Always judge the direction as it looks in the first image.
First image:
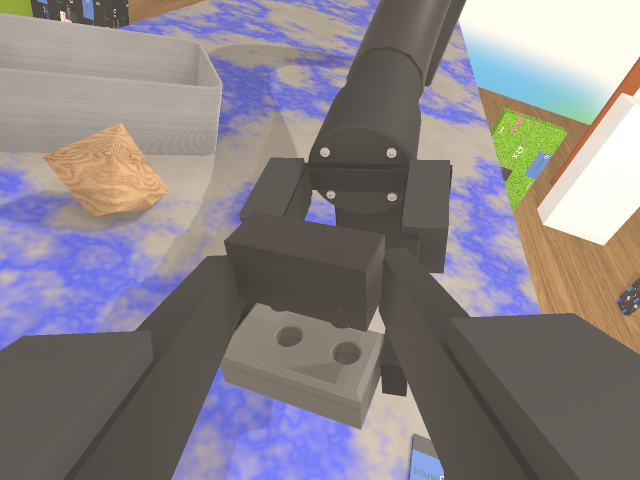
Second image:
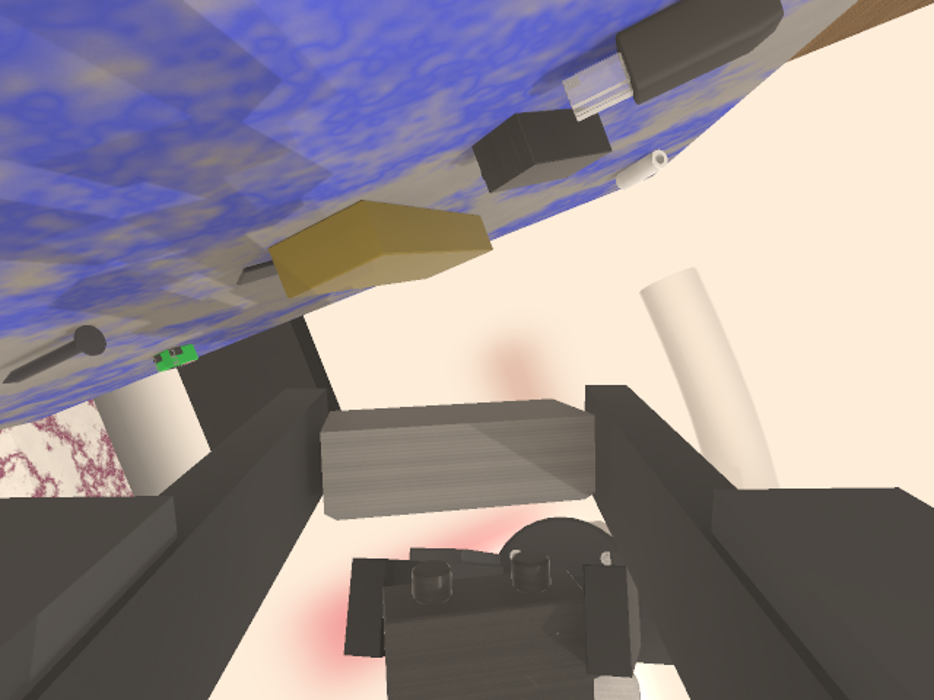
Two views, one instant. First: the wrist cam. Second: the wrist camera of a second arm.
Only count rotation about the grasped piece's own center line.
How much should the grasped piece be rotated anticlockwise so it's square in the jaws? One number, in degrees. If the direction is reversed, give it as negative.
+25.1
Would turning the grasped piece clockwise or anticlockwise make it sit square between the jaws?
anticlockwise
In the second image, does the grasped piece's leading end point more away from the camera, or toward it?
toward
